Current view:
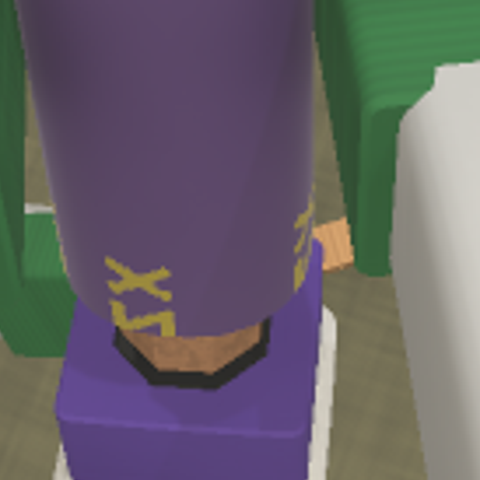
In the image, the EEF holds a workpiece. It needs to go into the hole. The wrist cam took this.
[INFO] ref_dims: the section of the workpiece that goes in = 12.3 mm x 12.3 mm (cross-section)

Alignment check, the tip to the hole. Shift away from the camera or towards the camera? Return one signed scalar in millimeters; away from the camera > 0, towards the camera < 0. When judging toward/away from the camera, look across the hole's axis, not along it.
0
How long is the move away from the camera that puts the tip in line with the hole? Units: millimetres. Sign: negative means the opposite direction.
0
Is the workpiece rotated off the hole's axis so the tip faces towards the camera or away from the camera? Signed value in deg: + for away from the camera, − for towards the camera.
0.0
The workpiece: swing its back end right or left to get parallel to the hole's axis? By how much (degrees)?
0.0°
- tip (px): [193, 316]
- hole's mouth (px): [193, 324]
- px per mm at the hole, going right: 11.1
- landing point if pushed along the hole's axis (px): [194, 324]
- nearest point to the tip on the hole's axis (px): [192, 316]
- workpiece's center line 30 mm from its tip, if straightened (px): [174, 91]
